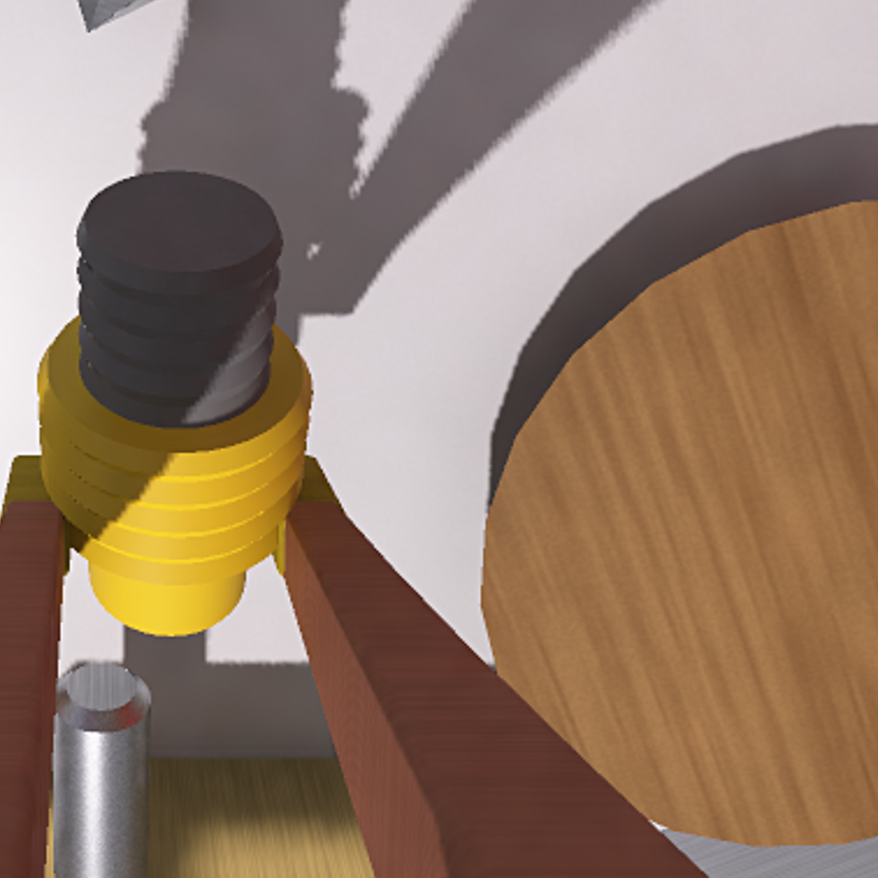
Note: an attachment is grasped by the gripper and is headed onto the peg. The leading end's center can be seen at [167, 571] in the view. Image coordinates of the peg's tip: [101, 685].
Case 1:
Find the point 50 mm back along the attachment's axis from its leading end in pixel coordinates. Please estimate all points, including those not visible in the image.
[178, 262]
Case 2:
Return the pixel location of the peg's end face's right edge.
[136, 686]
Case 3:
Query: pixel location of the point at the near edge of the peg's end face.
[100, 710]
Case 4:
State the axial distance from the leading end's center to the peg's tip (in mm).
19 mm
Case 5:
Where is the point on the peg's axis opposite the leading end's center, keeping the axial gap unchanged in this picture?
[101, 568]
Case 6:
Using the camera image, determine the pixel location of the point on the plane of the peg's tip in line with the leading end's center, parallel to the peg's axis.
[164, 688]
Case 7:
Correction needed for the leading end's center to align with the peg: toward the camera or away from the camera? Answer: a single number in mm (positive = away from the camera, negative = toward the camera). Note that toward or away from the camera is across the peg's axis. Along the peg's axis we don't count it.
0
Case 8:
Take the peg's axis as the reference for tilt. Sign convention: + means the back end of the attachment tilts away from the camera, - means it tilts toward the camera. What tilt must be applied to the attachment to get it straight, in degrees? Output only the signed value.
+16
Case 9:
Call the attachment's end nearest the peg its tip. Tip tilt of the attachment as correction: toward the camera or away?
As correction, the tip should be tilted 16° toward the camera.
